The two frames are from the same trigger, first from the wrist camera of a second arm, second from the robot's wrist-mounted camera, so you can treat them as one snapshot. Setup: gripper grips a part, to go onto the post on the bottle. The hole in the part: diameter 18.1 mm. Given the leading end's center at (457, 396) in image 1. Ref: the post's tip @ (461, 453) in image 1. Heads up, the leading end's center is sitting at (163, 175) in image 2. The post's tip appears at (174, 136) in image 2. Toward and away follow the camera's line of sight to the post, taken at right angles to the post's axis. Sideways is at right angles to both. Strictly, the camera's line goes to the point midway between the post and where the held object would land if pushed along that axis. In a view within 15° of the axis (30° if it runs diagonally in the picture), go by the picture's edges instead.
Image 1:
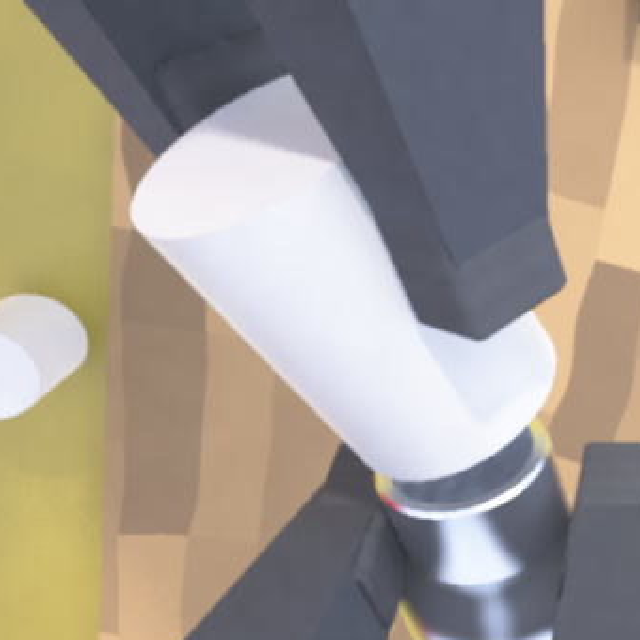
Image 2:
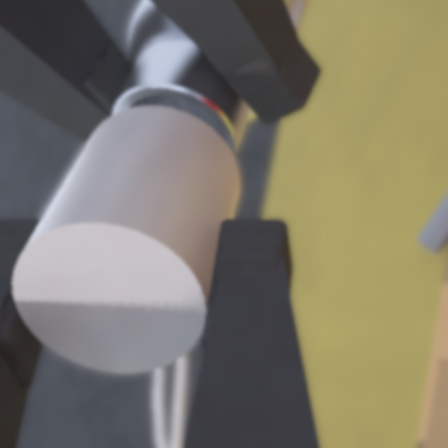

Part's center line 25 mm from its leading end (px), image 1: (288, 183)
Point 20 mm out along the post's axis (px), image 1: (396, 282)
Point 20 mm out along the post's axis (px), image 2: (130, 240)
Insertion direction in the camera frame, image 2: [0.12, -0.76, 0.64]
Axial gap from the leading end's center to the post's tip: 6 mm
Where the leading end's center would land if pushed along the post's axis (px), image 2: (175, 146)
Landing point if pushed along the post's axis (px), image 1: (475, 444)
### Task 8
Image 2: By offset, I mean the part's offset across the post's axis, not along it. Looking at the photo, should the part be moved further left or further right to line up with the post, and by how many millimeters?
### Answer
Further left, 1 mm
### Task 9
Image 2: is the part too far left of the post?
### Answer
no
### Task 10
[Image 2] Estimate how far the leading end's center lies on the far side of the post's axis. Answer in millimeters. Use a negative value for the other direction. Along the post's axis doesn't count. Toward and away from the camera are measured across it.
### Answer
2
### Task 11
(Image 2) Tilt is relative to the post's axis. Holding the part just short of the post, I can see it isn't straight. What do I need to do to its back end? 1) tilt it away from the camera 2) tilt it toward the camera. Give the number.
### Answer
1
